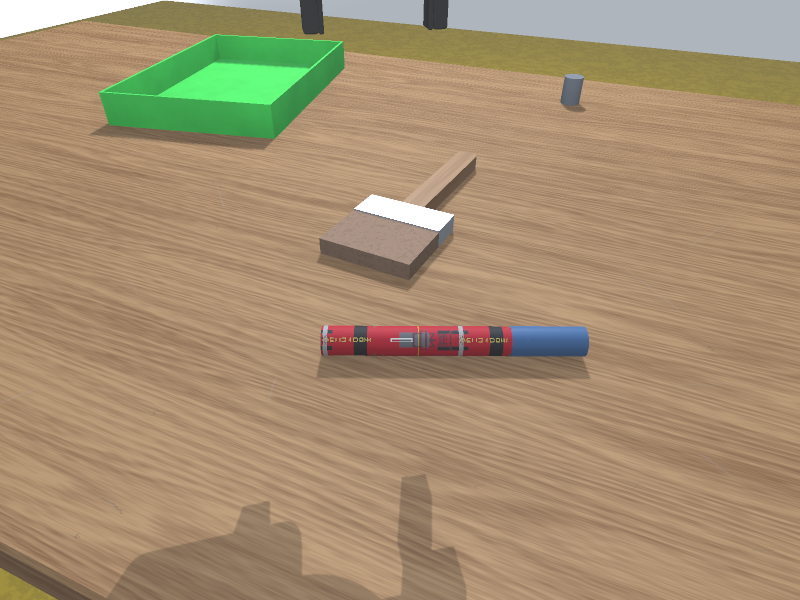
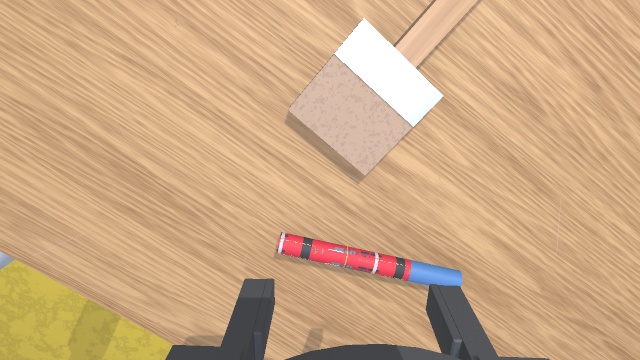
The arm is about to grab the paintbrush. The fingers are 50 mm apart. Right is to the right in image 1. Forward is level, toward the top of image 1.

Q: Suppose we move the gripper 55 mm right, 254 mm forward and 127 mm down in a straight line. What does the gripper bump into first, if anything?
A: Nothing
